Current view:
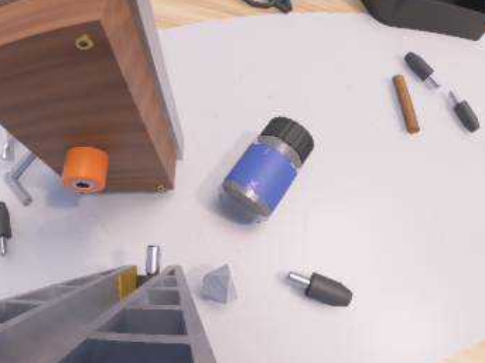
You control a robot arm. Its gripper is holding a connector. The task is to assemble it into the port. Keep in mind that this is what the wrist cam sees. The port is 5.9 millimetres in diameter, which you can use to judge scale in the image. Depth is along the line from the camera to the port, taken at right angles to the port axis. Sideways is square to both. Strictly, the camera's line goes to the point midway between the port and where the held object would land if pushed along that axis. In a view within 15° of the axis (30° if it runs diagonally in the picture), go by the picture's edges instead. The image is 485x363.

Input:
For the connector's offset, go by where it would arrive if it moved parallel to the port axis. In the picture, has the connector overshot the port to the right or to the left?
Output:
It has overshot to the right.
